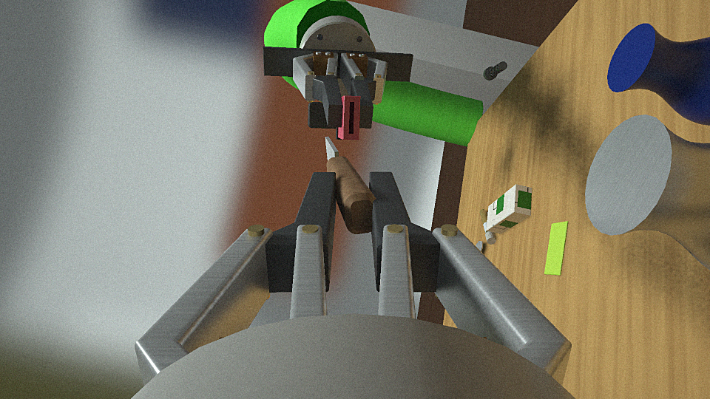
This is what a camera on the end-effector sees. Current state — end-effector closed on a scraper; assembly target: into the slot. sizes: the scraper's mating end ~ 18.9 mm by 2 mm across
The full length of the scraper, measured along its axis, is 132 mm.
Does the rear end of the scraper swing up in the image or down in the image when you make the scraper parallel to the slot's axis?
Up
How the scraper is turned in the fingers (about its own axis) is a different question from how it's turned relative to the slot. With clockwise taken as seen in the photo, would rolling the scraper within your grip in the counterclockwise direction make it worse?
Yes
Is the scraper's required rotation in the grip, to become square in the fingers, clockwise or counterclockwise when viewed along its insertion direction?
Clockwise
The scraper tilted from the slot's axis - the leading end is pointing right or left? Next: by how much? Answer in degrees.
Left, 2°
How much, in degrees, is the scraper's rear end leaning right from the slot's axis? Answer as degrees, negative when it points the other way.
2
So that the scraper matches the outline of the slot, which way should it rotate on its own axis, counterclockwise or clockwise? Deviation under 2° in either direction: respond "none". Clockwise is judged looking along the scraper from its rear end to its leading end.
Clockwise
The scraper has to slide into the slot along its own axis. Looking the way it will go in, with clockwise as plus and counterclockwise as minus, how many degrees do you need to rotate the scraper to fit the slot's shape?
+8°
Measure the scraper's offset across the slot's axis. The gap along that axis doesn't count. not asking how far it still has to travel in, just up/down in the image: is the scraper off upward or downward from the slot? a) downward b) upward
a
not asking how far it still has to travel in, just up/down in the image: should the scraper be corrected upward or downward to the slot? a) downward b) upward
b
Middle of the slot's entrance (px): (351, 117)
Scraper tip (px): (327, 149)
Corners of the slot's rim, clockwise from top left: (349, 101), (354, 102), (353, 133), (348, 133)
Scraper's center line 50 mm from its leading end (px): (335, 165)
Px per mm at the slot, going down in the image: 1.6
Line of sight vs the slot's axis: 6°
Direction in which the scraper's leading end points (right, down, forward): [-0.14, -0.27, 0.95]
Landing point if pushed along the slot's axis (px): (326, 149)
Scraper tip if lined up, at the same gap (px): (352, 117)
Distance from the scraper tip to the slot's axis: 25.3 mm
